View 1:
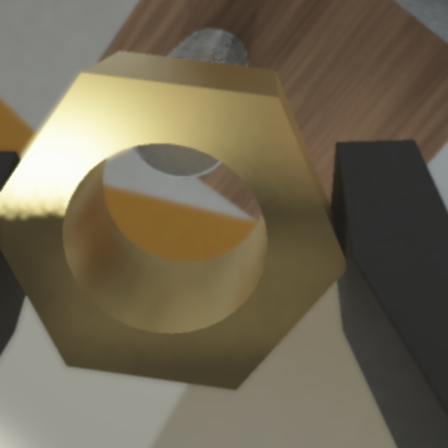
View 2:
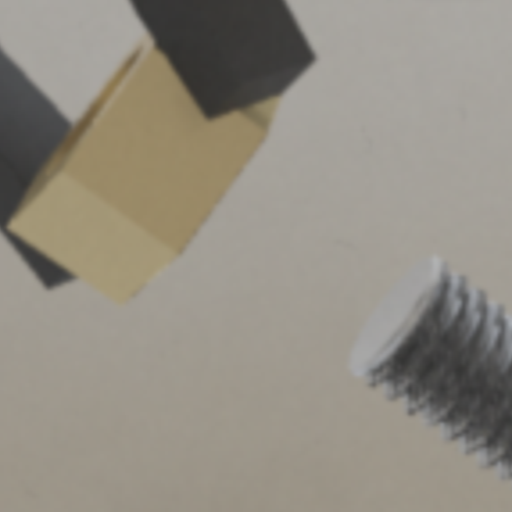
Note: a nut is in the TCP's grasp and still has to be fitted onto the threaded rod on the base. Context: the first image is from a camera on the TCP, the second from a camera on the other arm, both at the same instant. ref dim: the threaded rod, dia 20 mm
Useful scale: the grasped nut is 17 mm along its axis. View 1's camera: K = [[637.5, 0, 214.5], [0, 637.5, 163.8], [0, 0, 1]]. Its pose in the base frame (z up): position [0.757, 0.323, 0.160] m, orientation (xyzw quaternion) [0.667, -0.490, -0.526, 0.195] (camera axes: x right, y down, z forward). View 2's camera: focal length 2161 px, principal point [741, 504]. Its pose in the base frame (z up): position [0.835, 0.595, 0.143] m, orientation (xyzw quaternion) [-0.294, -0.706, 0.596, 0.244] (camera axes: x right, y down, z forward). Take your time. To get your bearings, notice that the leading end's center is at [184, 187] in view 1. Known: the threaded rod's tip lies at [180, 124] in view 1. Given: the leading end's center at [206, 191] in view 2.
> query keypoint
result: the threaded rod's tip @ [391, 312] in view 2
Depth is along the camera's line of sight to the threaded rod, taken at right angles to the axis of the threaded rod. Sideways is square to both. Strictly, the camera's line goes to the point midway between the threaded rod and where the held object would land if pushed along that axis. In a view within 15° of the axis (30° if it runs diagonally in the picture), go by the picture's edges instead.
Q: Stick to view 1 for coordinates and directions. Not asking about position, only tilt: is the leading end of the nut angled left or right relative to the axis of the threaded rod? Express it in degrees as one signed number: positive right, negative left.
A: 0
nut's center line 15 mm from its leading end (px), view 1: [166, 234]
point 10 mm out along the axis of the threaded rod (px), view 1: [172, 140]
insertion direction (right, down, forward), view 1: [0.07, -0.29, 0.95]
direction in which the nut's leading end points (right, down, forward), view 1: [0.07, -0.29, 0.95]
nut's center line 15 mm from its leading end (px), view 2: [107, 119]
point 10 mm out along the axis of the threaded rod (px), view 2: [330, 267]
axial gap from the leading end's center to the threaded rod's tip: 28 mm
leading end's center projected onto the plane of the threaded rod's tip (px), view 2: [379, 317]
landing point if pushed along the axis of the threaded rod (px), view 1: [203, 133]

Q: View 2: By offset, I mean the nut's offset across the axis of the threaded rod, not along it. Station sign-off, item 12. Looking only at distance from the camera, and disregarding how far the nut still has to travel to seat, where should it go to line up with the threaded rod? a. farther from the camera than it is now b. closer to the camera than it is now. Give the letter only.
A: b

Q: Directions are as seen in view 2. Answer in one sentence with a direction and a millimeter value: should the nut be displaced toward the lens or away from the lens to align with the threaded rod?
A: It should be displaced 4 mm toward the lens.
